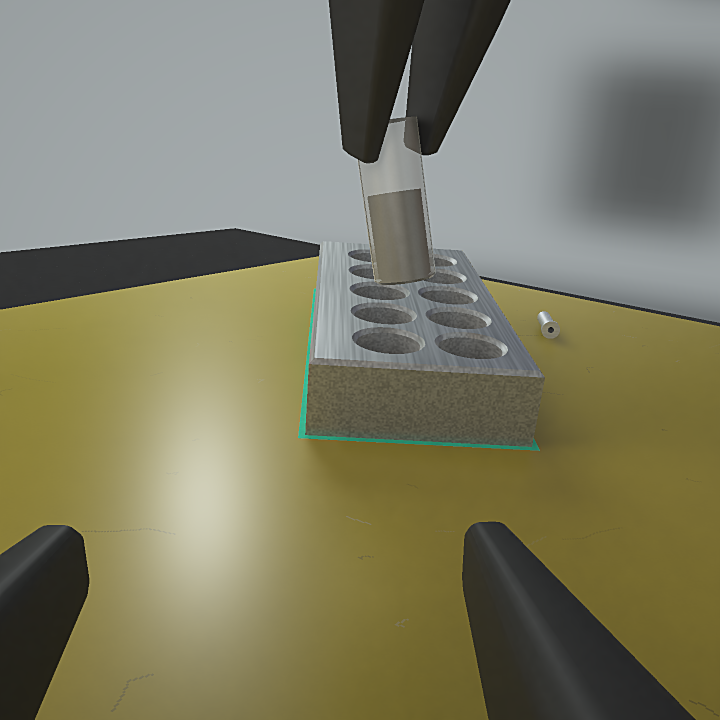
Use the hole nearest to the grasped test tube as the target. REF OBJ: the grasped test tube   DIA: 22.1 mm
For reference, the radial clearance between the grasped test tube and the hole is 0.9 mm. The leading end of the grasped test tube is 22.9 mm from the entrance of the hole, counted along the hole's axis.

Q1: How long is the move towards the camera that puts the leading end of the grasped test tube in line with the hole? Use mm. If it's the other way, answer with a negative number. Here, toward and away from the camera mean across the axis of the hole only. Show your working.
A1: Tip at (405, 279), hole at (388, 340)
Gap along the axis ≈ 22.9 mm
Pushed straight in, it lands at (399, 338)
Its miss has a component of 2.1 px away from the camera
Scale that way ≈ 0.95 px/mm
Offset = 2.1 / 0.95 = 2.2 mm
So: 2.2
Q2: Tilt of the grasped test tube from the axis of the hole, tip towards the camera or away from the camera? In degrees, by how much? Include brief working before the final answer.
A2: If it were straight, the grasped test tube would be seen about 74° from end-on
It's seen about 82° from end-on
Its back end leans 82 - 74 = 8° away from the camera, so its tip points towards the camera
So: Towards, 8 degrees
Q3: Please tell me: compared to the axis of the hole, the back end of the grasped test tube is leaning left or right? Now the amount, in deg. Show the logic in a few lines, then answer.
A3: Tip at (405, 279)
30 mm back along its center line: (394, 194)
If it were straight, that would be at (413, 195)
The difference has a component of 19.7 px left
At about 2.9 px/mm, that's 19.7 / 2.9 = 6.8 mm
Its back end leans asin(6.8 / 30) = 13° that way, so its tip points right
So: Left, 13 degrees
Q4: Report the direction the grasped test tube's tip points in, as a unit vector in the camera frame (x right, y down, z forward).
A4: [0.14, 0.96, 0.24]
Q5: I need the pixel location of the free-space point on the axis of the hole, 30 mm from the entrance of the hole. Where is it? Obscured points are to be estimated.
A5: (396, 260)
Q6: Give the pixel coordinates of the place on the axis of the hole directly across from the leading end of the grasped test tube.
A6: (394, 280)
